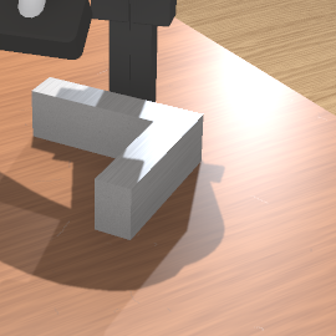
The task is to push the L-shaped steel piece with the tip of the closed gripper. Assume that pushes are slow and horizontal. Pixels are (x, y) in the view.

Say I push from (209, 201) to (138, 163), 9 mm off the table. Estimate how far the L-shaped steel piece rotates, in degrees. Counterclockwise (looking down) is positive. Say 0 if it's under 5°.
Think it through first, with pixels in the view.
In the view, it goes mostly left.
The center of mass is at (126, 145). Projected to the push's height, it's at (126, 156).
The push's line passes through the center of mass.
Pushing left, through the center of mass, slides it with almost no turn.
Answer: 0
